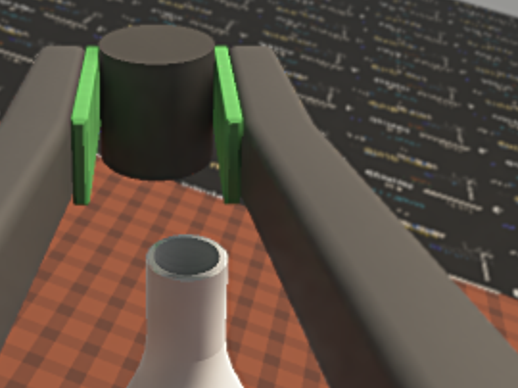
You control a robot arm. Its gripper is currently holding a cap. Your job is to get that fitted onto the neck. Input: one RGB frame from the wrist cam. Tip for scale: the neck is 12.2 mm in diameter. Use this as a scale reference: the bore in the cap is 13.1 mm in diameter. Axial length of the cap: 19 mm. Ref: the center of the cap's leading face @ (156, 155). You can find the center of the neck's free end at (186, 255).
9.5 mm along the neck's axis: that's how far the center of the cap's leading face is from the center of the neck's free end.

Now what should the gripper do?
Move the cap 4.8 mm to the right and 13.9 mm nearer to the camera. Then guide it straight on.
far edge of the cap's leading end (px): (157, 130)
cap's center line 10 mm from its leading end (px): (156, 97)
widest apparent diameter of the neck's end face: 81 px
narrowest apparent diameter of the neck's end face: 46 px
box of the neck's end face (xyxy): [146, 233, 227, 279]
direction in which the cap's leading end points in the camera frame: [-0.01, 0.96, 0.30]
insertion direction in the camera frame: [-0.01, 0.96, 0.30]
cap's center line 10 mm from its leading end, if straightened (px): (156, 97)
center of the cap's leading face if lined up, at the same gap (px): (187, 199)
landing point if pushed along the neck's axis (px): (156, 207)
